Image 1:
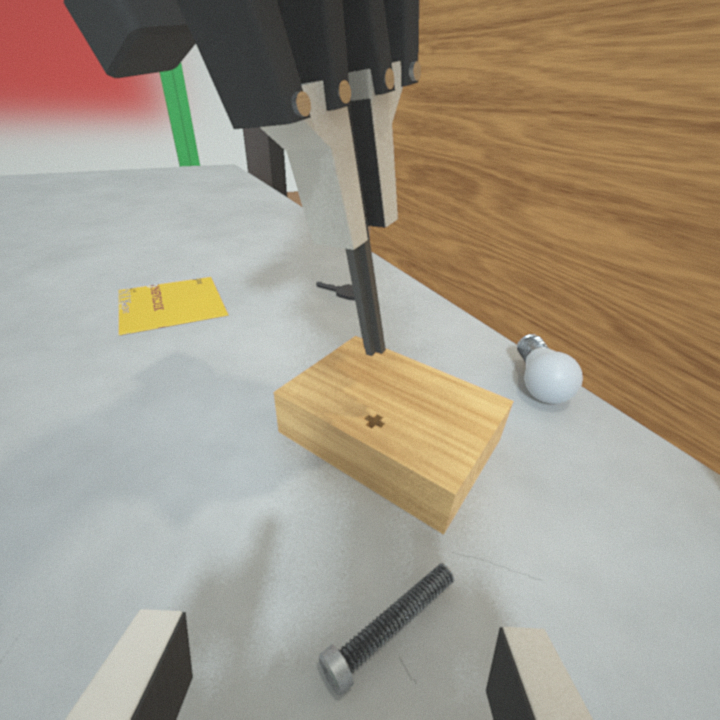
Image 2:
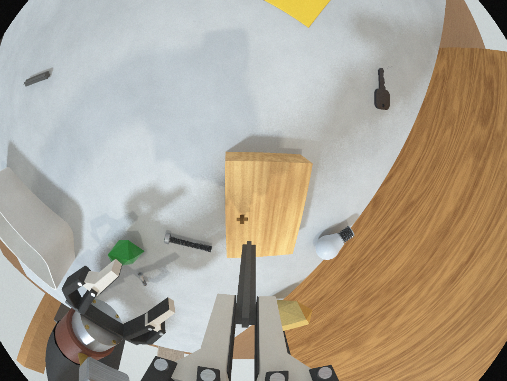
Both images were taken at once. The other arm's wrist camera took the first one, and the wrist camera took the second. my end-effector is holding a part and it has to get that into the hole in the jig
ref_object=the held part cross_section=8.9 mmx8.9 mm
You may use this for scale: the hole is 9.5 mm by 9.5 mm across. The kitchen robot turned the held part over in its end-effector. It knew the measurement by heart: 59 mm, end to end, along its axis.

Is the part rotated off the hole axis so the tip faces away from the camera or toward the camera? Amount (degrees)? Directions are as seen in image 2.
9° away

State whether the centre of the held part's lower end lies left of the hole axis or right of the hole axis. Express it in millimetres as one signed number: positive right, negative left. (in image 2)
+2

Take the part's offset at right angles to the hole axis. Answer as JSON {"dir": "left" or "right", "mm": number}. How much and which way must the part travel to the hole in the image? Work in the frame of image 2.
{"dir": "left", "mm": 2}

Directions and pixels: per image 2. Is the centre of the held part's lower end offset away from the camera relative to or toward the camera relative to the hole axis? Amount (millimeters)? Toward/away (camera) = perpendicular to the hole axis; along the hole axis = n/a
3 mm toward

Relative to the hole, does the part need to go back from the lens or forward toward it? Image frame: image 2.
Back from the lens, 3 mm.

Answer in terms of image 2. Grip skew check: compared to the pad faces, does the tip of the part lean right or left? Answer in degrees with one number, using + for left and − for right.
0

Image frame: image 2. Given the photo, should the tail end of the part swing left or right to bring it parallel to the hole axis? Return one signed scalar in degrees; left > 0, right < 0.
-7
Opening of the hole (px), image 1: (374, 420)
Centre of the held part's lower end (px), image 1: (374, 349)
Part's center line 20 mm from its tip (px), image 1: (367, 307)
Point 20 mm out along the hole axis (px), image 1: (377, 387)
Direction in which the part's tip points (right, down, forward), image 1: [0.16, 0.77, 0.62]
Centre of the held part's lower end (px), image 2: (249, 246)
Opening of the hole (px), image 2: (242, 219)
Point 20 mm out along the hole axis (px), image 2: (244, 234)
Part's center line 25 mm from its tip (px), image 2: (247, 271)
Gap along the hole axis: 37 mm
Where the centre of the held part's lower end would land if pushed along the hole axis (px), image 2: (244, 216)
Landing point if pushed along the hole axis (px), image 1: (370, 415)
